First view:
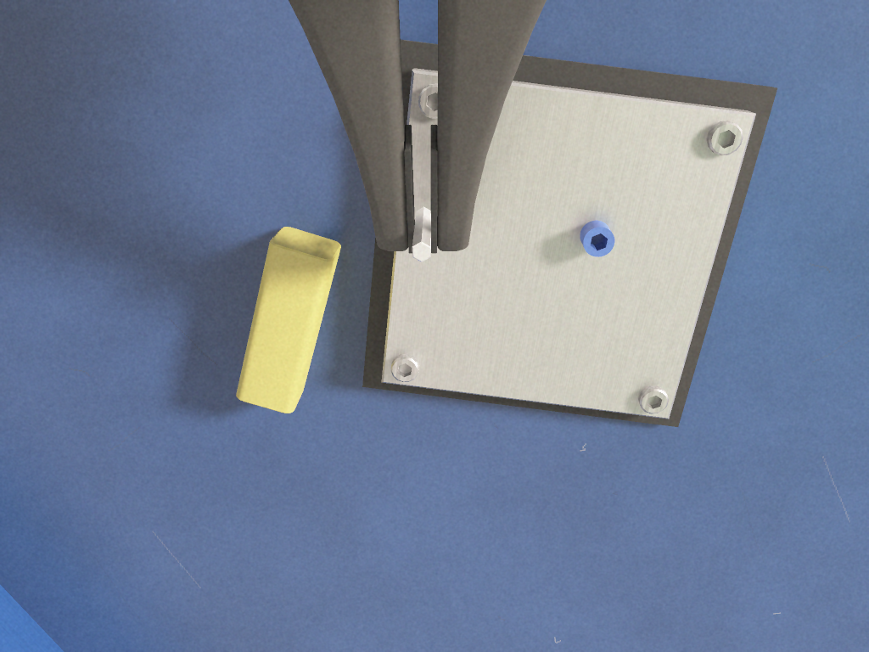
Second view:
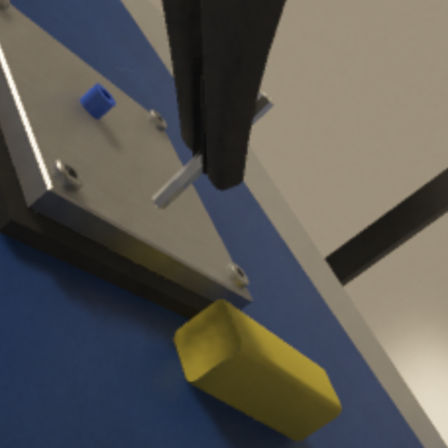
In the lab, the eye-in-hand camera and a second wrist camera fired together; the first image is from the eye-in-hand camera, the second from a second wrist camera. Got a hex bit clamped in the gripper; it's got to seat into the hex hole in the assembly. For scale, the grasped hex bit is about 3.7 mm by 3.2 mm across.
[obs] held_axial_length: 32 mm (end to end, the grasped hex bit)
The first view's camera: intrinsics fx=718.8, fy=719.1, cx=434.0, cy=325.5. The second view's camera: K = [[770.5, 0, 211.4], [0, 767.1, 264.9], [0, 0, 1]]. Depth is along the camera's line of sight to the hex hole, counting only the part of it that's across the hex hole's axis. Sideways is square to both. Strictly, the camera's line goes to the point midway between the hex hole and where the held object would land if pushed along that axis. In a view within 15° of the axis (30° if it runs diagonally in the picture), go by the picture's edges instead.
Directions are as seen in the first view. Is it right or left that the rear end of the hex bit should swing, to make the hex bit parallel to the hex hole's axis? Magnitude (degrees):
Left, 3°
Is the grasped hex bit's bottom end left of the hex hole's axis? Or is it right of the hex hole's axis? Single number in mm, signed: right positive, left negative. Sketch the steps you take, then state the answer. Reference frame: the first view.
Tip at (423, 215), hex hole at (599, 242)
Gap along the axis ≈ 0.3 mm
Pushed straight in, it lands at (424, 214)
Its miss has a component of 167.6 px left
Scale that way ≈ 4.68 px/mm
Offset = 167.6 / 4.68 = 35.8 mm
=> -35.8
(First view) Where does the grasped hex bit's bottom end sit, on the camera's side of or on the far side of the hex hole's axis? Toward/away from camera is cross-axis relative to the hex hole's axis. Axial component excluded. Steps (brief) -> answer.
The first view: tip at (423, 215), hex hole at (599, 242)
The second view: tip at (157, 203), hex hole at (106, 94)
Let g be the gap along the axis, d the offset away from the first view's camera, and s the offset to the right in the first view
s ≈ -35.8 mm
In the first view it looks -23.2 mm out along the axis: 0.33 g + 0.89 d + 0.32 s = -23.2
In the second view it looks -7.2 mm out along the axis: 0.97 g + 0.21 d + 0.13 s = -7.2
Solving: g = 0.3 mm, d = -13.3 mm
=> Camera's side
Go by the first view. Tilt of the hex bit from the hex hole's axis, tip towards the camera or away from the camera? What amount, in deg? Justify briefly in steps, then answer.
If it were straight, the hex bit would be seen about 15° from end-on
It's seen about 12° from end-on
Its rear end leans 15 - 12 = 3° towards the camera, so its tip points away from the camera
=> Away, 3°
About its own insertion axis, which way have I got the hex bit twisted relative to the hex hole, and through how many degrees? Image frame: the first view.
Counterclockwise, through 7 degrees.
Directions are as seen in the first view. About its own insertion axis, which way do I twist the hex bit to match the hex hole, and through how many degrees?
Clockwise, through 7 degrees.
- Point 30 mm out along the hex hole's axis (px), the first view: (625, 290)
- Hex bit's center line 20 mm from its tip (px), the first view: (422, 236)
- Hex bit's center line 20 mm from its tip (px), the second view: (225, 138)
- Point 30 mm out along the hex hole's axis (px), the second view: (201, 8)
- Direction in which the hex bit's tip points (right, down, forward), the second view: [-0.71, 0.64, 0.31]
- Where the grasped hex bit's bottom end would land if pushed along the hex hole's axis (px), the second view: (156, 204)
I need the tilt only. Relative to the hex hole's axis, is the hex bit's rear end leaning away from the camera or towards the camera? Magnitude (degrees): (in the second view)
0°
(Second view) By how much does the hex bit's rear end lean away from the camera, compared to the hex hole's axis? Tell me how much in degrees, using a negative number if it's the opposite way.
0
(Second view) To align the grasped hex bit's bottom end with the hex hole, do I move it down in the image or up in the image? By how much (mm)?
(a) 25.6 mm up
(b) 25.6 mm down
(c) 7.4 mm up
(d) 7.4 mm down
a
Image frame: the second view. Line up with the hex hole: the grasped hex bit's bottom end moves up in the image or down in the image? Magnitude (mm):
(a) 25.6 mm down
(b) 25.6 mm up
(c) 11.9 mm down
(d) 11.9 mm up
b
